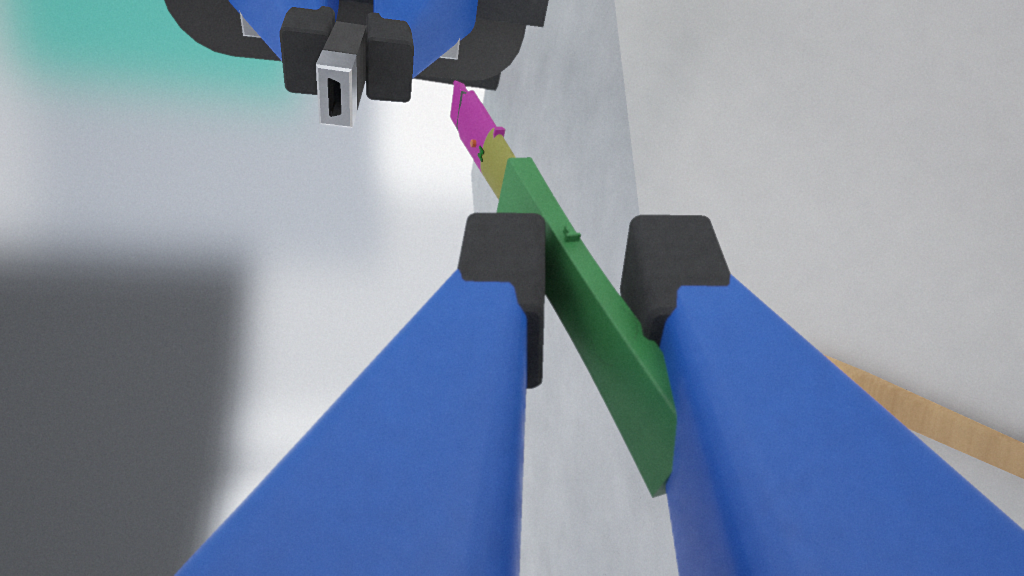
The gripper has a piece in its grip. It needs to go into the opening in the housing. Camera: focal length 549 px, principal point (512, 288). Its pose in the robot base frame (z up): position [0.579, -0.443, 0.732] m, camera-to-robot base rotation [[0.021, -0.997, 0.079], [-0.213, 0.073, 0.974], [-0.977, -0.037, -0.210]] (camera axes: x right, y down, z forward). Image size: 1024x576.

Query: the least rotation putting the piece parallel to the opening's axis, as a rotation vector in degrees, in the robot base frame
[-11, 12, 2]

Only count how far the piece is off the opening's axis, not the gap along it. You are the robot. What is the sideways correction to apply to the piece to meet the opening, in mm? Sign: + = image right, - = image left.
-19.9 mm

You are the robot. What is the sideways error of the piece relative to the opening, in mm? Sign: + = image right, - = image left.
+19.9 mm
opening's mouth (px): (334, 98)

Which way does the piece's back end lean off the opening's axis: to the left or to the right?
right

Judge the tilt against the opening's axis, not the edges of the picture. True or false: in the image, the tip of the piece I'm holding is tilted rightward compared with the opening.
False
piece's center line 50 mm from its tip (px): (588, 309)
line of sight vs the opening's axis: 25.7°
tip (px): (456, 99)

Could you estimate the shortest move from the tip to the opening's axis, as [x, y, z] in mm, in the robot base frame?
[-2.3, 3.8, 20.6]
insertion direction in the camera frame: [-0.09, -0.67, 0.74]
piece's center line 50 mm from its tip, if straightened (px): (463, 304)
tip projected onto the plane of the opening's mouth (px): (456, 89)

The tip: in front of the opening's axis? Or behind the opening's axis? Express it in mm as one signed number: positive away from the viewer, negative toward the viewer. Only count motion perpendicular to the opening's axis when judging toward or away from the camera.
-6.9

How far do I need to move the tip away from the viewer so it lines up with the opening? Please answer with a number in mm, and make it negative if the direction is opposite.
+6.9
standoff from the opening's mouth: 4.1 mm

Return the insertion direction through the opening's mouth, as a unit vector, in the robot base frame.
[0.72, 0.69, -0.04]
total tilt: 16.6°
